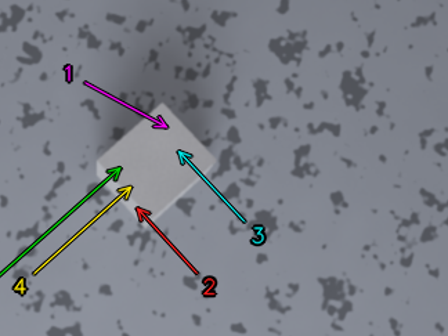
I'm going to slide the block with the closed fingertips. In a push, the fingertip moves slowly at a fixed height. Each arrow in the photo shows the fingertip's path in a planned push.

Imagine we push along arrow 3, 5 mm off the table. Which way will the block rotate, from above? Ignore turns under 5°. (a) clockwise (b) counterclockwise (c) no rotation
b
